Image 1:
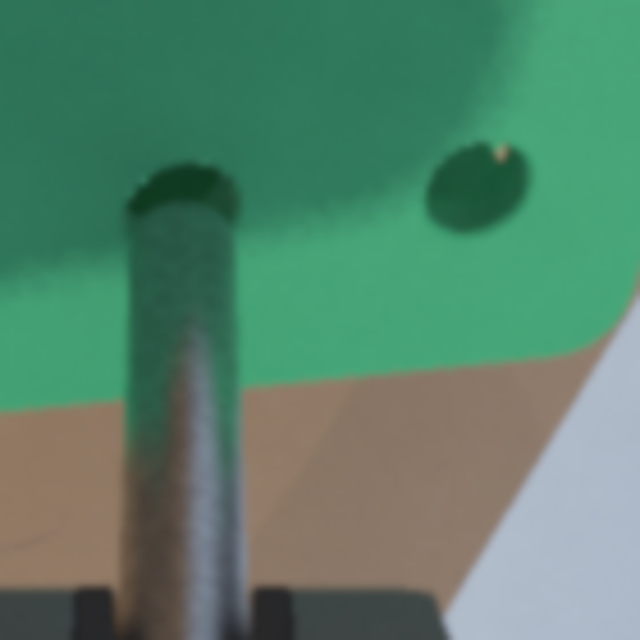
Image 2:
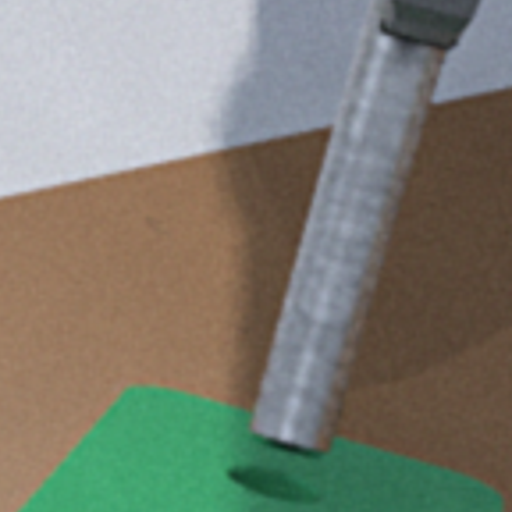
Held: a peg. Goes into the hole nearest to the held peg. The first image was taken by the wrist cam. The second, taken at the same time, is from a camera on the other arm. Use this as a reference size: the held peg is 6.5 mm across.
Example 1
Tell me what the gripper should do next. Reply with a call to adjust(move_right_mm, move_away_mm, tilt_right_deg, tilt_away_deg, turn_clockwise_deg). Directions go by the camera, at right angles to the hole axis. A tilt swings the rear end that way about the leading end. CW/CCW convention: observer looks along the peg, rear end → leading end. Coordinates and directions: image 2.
adjust(-0.2, -0.6, 1, -14, 0)
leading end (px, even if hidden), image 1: (182, 238)
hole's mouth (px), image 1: (182, 213)
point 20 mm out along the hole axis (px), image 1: (269, 427)
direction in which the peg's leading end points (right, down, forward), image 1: [0.00, -0.69, 0.72]
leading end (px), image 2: (285, 451)
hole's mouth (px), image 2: (274, 484)
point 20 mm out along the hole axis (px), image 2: (348, 234)
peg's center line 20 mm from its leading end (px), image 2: (358, 198)
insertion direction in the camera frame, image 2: [-0.23, 0.91, 0.34]
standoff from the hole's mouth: 2.6 mm
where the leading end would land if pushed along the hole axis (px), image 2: (276, 482)
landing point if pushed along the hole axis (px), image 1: (172, 212)
